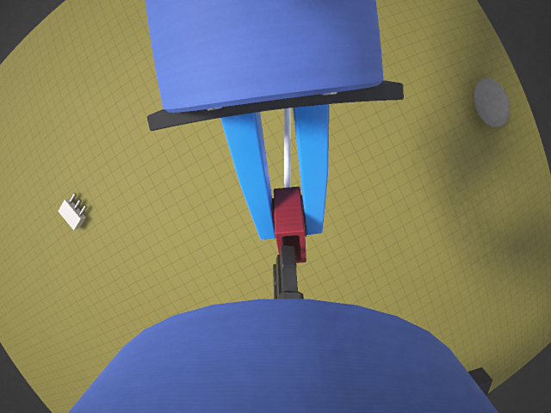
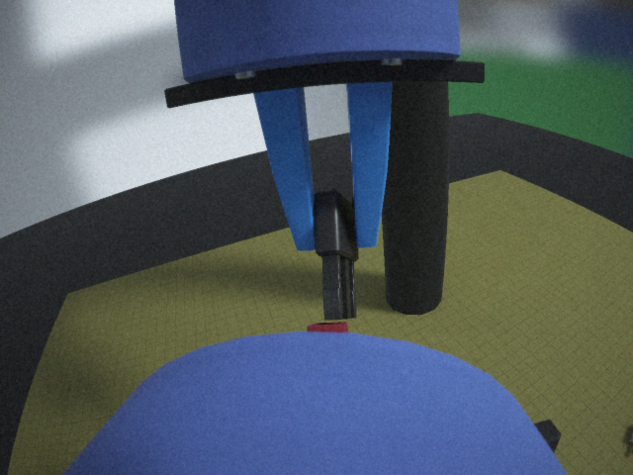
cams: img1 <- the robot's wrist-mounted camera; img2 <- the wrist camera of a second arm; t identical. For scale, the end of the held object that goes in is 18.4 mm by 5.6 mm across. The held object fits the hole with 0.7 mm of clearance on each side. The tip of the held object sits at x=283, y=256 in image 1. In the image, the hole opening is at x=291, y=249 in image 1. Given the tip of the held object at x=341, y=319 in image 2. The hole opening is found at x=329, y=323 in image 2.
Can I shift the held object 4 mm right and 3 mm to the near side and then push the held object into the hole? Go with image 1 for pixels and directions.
Not yet. Turn the held object 17 degrees counterclockwise, as seen from its rear end. Then make that move, and guide it straight in.
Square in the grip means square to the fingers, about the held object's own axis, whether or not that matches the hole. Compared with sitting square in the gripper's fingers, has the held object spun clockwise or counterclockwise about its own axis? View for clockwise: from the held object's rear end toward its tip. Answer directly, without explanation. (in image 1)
clockwise
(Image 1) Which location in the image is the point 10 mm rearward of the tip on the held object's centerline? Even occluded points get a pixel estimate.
x=284, y=278
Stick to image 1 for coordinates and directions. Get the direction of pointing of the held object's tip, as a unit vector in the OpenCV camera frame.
[-0.04, -0.76, 0.65]
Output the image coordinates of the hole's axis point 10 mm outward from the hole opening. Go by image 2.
x=328, y=292
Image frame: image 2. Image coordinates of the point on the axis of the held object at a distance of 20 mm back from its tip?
x=338, y=259
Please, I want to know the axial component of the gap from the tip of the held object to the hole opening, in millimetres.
1
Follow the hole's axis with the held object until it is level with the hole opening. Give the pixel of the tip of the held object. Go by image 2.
x=341, y=322
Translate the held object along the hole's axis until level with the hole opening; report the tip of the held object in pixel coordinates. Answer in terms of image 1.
x=283, y=254
